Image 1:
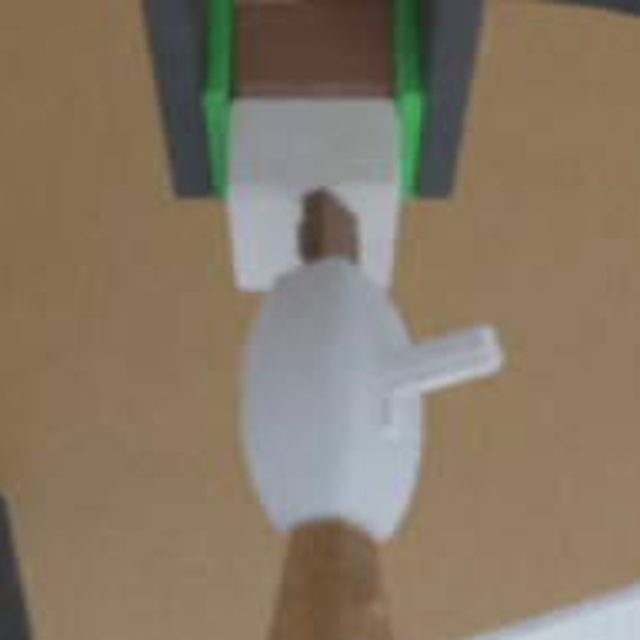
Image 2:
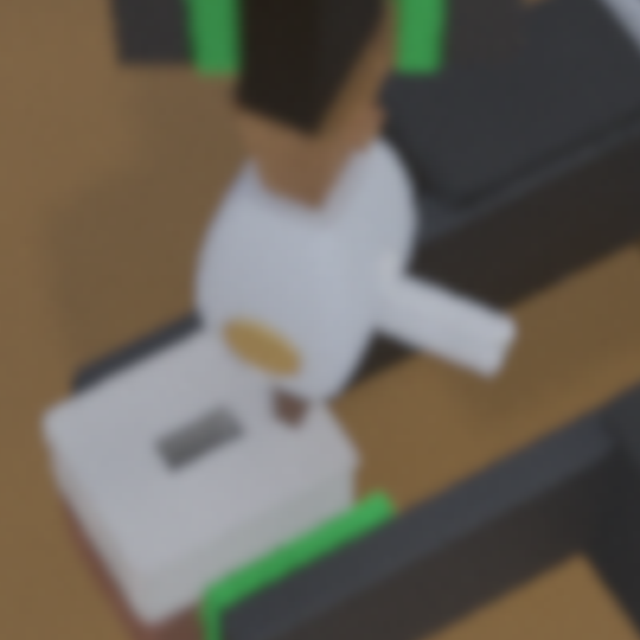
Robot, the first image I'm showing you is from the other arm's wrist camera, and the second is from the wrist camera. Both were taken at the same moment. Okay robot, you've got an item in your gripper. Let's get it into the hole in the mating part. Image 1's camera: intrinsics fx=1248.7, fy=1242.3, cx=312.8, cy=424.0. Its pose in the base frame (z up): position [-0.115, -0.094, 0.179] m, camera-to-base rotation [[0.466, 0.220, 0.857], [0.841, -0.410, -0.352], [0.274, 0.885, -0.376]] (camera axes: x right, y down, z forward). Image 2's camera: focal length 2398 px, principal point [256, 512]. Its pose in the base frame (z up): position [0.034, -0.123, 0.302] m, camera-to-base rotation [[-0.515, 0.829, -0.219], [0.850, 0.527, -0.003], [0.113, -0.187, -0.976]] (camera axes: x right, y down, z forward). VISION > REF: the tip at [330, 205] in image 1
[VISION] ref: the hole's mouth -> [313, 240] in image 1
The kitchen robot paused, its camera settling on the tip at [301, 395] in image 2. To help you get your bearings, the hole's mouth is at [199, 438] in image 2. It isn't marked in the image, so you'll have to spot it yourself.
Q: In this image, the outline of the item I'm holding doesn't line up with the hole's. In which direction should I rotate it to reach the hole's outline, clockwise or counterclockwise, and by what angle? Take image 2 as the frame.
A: Clockwise, 34°.
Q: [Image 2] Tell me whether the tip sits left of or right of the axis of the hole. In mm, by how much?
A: Right, 8.4 mm
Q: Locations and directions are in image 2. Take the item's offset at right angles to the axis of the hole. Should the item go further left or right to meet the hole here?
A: left
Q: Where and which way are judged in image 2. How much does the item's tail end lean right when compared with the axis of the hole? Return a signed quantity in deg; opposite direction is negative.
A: 1
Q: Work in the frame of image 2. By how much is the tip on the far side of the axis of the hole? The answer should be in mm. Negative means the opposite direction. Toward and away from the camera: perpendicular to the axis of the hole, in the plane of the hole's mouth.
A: 2.6
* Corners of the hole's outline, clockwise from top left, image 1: [296, 221], [330, 221], [329, 258], [297, 258]
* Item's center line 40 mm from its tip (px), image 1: [333, 615]
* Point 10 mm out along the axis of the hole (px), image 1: [313, 327]
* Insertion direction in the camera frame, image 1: [0.00, -0.92, 0.40]
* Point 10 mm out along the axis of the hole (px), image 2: [193, 379]
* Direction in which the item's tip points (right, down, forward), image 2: [0.00, 0.43, 0.90]
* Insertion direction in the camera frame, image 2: [0.02, 0.42, 0.91]
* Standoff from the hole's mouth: 1.5 mm
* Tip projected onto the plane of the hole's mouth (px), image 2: [301, 404]
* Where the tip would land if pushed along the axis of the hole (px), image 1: [330, 192]
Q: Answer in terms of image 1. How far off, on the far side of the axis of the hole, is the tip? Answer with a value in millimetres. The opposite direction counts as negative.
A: -8.6
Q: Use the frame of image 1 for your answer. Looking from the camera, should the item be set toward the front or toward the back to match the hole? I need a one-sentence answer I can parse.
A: It should be set toward the back.
